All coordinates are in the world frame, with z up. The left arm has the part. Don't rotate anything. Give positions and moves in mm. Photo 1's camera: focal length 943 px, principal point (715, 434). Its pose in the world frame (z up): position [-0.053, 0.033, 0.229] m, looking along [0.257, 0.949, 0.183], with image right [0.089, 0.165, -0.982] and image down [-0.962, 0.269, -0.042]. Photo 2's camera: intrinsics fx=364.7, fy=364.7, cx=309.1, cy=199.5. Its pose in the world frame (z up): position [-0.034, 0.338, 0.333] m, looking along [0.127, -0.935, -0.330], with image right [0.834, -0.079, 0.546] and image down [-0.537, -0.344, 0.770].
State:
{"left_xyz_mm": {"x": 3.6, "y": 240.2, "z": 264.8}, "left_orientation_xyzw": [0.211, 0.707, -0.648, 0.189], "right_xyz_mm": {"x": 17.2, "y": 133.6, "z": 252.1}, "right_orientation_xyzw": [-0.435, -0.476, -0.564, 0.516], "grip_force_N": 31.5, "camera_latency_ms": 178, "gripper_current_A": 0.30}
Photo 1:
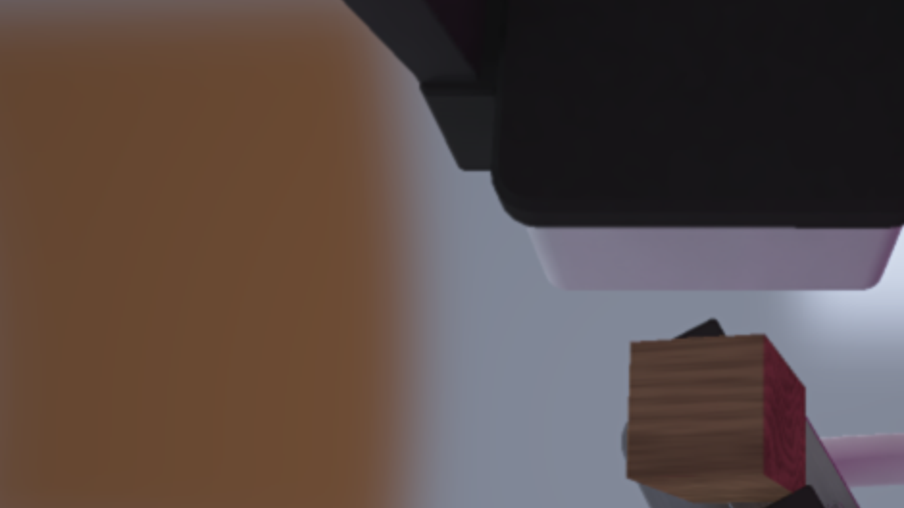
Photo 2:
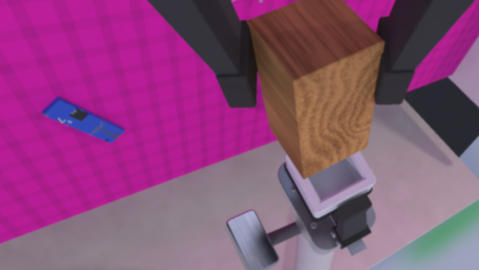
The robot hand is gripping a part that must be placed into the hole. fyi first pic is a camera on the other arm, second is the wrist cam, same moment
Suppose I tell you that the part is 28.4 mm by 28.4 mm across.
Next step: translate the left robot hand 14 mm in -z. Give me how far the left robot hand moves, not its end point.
{"x": 0.0, "y": 0.0, "z": -14.0}
